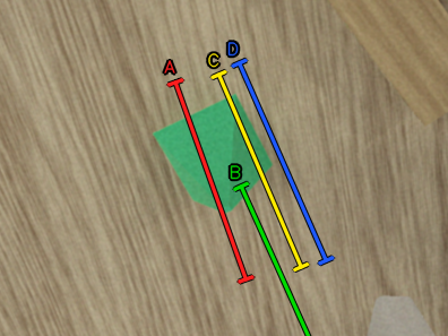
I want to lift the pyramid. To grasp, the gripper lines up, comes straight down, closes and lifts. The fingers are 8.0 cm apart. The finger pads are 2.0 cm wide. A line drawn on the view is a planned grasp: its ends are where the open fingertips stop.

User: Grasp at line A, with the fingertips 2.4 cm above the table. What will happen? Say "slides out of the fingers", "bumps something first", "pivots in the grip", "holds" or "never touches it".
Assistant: holds
